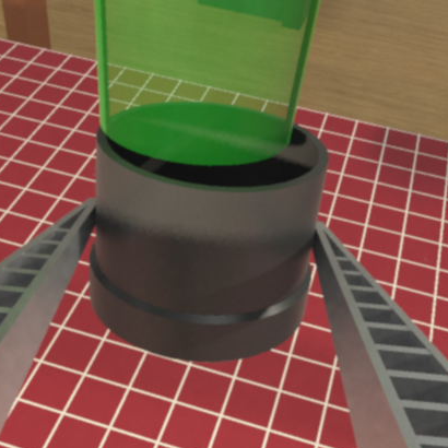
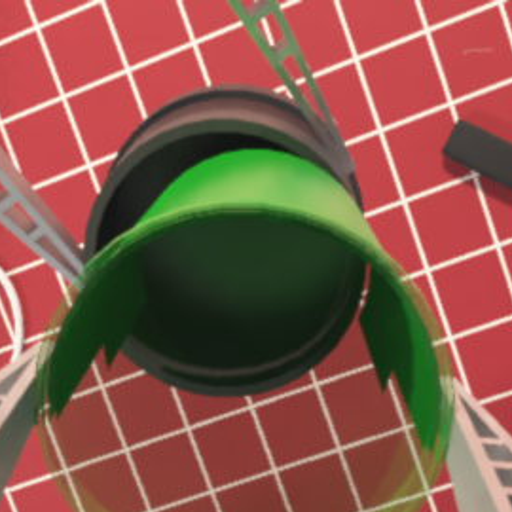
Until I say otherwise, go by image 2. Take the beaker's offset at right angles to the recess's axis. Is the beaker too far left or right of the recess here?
right
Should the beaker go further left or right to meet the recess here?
left
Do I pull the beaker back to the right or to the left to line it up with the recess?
left
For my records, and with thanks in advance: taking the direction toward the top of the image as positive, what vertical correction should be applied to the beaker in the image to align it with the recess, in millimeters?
+0.6 mm
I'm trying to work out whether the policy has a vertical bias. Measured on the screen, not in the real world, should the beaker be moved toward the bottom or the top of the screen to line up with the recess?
Top
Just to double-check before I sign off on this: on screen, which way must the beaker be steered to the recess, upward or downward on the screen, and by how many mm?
Upward, 0.6 mm
